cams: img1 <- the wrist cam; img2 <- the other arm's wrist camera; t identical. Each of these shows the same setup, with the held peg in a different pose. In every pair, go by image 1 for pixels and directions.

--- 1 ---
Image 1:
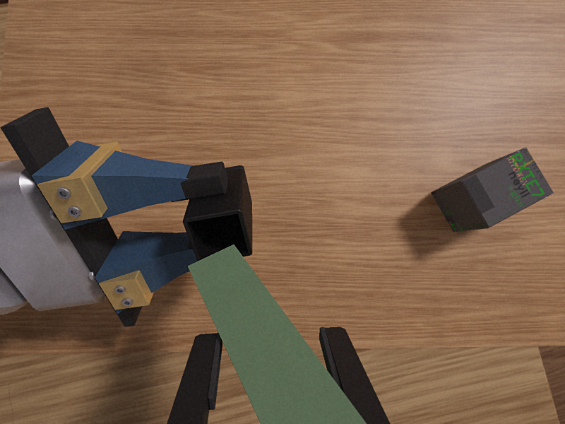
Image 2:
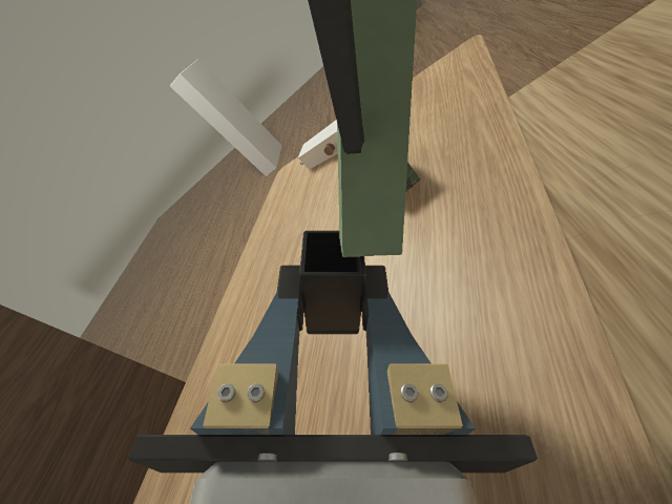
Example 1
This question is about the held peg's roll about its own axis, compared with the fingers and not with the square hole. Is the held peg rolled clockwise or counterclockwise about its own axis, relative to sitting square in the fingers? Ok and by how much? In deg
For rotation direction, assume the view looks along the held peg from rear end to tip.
13 deg counterclockwise
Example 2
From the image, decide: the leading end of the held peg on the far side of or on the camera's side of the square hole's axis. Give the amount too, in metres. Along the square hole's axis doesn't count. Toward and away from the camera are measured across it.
0.0127 m to the far side
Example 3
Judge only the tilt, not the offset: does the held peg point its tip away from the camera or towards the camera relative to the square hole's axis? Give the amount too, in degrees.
10 deg away

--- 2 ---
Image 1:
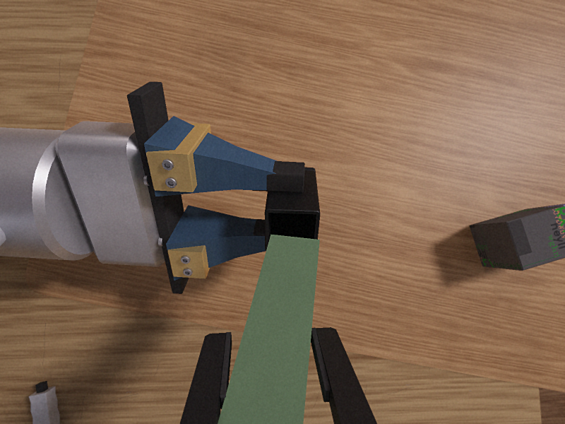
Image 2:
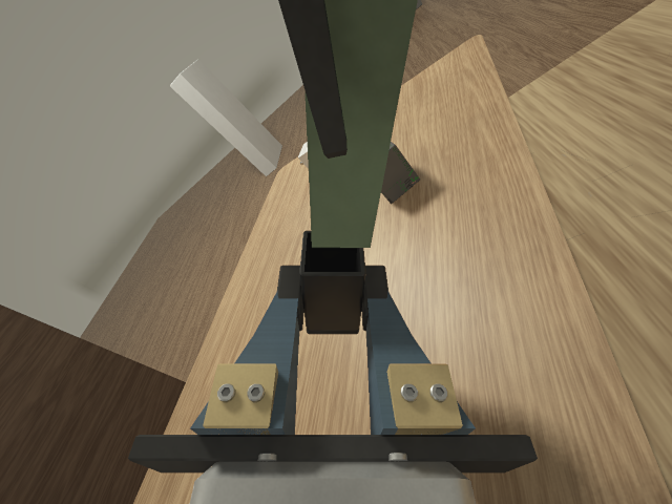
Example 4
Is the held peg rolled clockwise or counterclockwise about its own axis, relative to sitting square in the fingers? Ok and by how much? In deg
0 deg
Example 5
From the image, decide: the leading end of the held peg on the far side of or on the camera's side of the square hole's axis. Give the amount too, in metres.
0.0028 m to the far side
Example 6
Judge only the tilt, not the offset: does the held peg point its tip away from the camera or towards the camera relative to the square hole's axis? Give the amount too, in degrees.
1 deg towards
